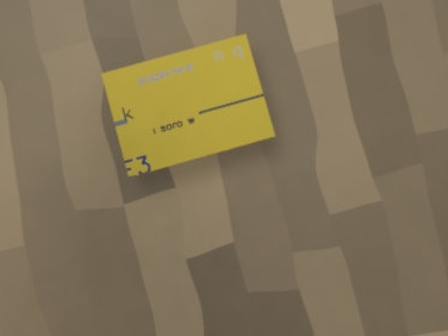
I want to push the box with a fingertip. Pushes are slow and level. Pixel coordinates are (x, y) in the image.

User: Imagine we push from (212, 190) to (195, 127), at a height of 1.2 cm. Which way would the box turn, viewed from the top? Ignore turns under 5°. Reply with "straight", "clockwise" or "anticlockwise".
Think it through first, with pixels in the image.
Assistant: In the image, it goes mostly up.
The center of mass is at (189, 106).
The push's line passes through the center of mass.
Pushing up, through the center of mass, slides it with almost no turn.
Answer: straight
